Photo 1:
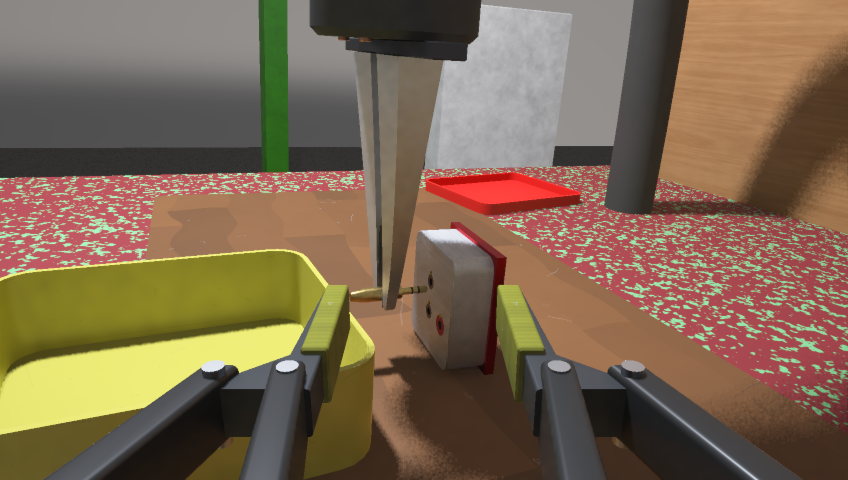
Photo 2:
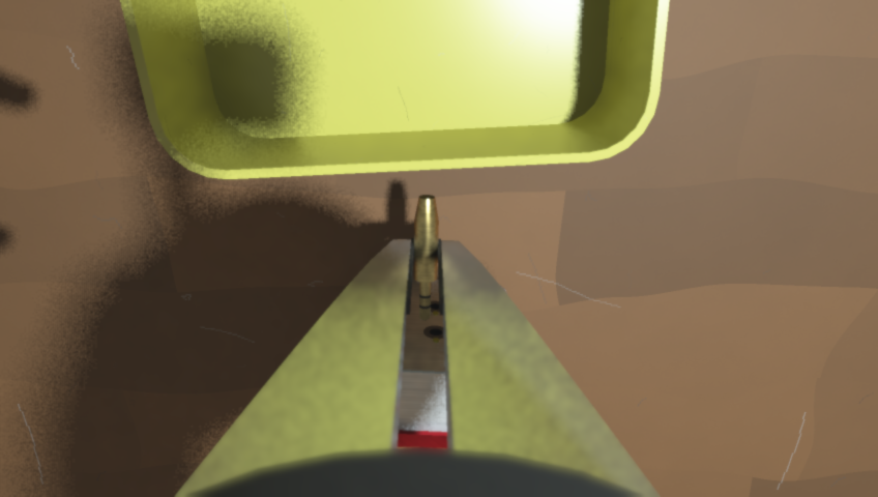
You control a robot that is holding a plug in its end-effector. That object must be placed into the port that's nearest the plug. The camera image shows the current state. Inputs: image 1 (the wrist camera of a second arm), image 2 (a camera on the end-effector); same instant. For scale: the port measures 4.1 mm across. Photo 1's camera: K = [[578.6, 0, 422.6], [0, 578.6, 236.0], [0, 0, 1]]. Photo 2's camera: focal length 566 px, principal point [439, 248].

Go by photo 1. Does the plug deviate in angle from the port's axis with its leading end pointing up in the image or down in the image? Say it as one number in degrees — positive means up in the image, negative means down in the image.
1
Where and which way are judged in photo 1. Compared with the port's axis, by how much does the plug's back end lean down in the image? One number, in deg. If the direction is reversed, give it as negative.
1
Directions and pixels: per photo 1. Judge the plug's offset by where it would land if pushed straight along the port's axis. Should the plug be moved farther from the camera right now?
Yes
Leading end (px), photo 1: [426, 288]
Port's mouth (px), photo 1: [430, 281]
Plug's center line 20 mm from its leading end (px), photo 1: [388, 292]
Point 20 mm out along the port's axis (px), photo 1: [393, 284]
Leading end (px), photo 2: [424, 318]
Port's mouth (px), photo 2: [435, 332]
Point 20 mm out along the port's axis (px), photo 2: [440, 273]
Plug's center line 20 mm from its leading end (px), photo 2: [425, 259]
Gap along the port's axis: 3.5 mm
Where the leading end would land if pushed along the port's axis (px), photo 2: [424, 328]
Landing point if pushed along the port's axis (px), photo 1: [433, 288]
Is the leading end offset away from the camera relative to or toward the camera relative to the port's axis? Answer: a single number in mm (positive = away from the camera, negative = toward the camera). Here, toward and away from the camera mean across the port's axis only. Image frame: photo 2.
1.9
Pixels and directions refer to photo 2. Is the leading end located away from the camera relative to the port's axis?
Yes
